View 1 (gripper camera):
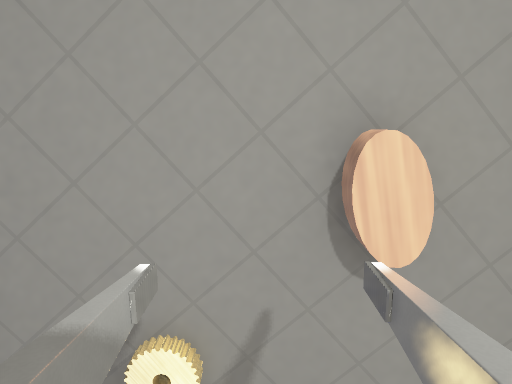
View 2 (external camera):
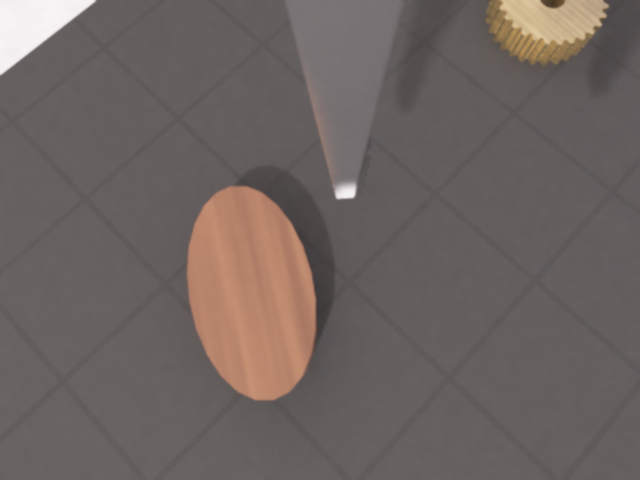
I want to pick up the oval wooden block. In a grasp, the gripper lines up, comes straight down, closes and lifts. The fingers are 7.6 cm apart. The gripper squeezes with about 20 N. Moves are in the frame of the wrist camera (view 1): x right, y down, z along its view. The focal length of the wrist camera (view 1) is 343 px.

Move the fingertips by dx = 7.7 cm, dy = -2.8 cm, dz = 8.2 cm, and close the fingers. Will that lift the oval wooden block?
Yes

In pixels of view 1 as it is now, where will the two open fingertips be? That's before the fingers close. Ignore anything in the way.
[322, 196] and [447, 195]
